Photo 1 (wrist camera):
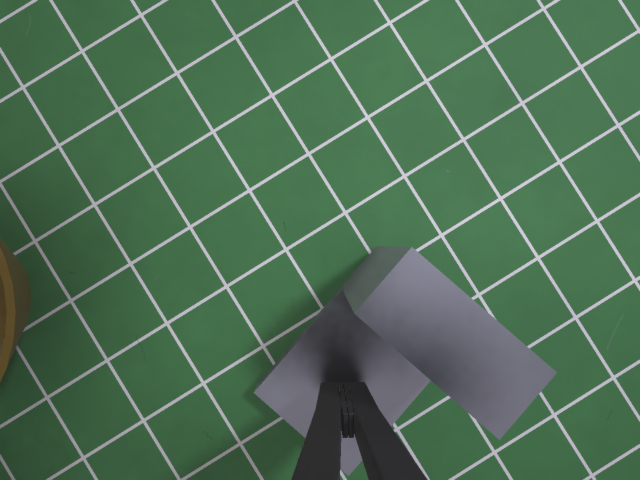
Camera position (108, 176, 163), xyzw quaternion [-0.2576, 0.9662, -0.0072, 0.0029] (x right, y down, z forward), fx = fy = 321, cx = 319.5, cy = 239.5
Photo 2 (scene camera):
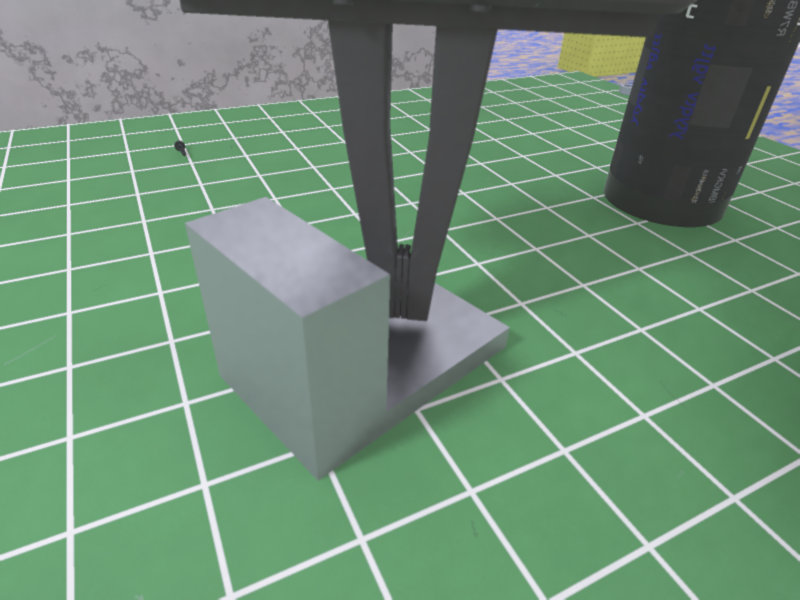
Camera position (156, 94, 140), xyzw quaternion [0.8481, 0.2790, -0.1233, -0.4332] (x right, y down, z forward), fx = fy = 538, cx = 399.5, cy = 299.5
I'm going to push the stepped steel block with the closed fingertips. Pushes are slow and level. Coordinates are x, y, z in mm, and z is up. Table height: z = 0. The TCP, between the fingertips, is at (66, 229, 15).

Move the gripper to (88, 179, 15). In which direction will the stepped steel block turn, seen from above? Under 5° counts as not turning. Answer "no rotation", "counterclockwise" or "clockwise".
clockwise

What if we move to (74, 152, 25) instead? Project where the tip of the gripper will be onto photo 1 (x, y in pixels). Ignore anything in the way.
(417, 235)

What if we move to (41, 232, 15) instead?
(385, 425)

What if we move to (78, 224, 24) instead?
(325, 376)

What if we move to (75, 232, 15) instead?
(321, 388)

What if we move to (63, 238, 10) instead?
(337, 405)

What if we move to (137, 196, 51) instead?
(218, 254)
